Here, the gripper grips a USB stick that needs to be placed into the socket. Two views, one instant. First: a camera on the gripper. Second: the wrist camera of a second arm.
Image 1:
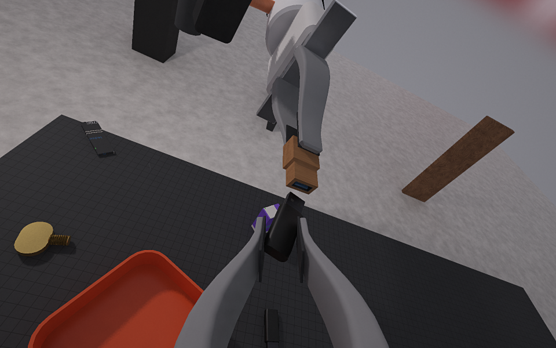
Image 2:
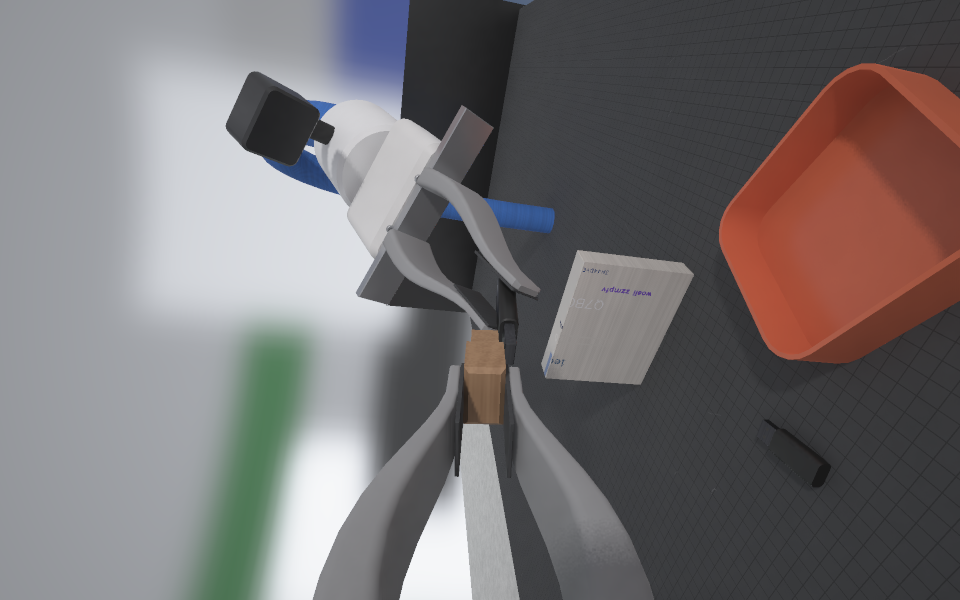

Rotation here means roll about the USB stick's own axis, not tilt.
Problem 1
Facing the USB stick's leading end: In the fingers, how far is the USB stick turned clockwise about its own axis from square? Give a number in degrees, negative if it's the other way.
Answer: -30.8
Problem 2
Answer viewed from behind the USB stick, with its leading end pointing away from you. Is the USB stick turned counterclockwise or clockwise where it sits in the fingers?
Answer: Clockwise
